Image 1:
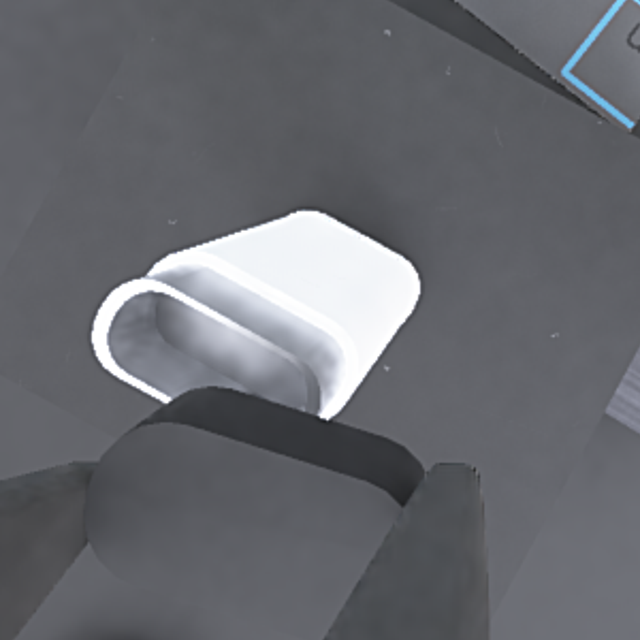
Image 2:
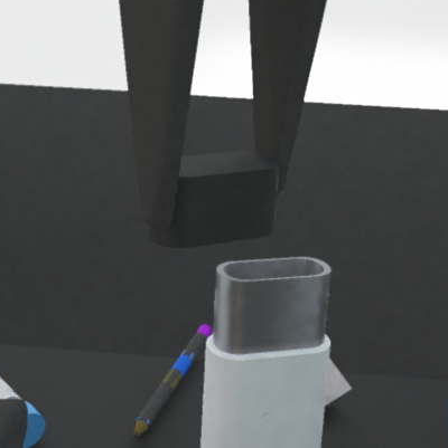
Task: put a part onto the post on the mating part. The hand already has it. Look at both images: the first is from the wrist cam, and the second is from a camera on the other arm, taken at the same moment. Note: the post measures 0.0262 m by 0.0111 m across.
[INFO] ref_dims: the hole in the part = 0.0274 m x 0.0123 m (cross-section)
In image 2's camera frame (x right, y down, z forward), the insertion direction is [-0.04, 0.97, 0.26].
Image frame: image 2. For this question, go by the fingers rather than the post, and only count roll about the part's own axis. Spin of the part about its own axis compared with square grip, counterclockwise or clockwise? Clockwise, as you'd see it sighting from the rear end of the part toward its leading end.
clockwise
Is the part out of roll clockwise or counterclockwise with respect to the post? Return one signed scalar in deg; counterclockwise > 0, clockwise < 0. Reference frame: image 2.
11
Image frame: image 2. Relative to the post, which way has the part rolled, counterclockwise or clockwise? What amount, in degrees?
11 degrees counterclockwise
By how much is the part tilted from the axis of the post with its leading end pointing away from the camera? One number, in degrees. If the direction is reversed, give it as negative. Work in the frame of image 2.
0
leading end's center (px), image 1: (287, 482)
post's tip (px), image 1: (207, 366)
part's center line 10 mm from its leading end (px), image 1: (265, 513)
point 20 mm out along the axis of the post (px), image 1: (147, 408)
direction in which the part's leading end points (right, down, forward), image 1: [-0.02, 0.03, 1.00]
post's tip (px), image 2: (274, 268)
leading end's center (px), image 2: (210, 231)
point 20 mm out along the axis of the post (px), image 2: (280, 183)
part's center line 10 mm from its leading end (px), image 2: (213, 188)
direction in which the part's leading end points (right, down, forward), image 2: [-0.04, 0.97, 0.26]
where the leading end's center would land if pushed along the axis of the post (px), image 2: (209, 266)
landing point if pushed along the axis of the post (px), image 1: (303, 460)
